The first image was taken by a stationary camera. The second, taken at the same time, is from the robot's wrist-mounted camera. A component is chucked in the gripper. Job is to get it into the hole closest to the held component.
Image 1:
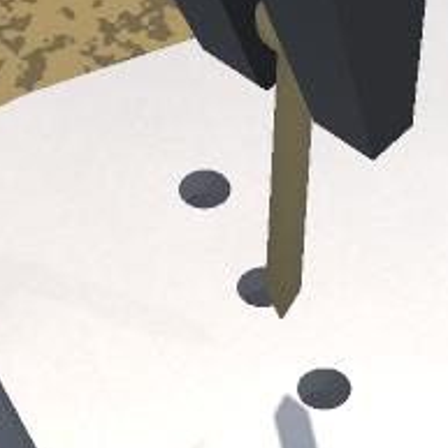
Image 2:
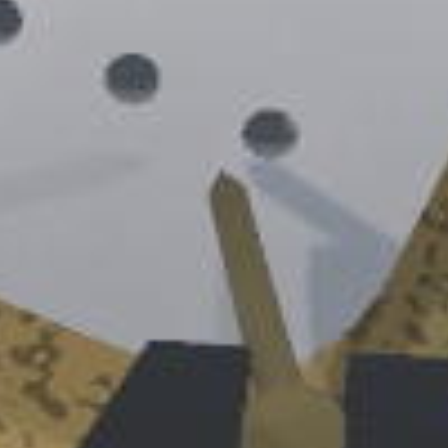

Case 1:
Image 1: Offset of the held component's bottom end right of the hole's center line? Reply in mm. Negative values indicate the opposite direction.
-4.0

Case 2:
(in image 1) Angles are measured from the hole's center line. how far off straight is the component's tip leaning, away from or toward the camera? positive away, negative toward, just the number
+5°

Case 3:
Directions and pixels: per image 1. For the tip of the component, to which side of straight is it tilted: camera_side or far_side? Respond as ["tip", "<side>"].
["tip", "far_side"]

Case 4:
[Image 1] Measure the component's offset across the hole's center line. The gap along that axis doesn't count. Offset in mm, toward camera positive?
-2.5 mm

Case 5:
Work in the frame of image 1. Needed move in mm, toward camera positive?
2.5 mm

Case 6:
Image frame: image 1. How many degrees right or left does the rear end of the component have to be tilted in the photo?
3° left.

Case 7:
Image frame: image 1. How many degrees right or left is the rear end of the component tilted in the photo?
3° right.
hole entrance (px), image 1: x=324, y=388
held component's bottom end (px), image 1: x=281, y=316
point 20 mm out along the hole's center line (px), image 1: x=322, y=255
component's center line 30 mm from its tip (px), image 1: x=292, y=127
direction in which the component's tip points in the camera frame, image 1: [-0.08, 0.52, 0.85]
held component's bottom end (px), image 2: x=222, y=173
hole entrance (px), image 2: x=269, y=134
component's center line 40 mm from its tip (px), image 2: x=279, y=391
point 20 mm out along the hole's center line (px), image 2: x=276, y=213
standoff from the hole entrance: 8.2 mm
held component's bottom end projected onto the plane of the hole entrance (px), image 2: x=222, y=142
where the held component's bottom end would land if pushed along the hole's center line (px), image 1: x=282, y=369

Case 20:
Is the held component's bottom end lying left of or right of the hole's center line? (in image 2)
left

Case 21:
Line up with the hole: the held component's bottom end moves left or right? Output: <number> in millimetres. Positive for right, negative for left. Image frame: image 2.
4.6
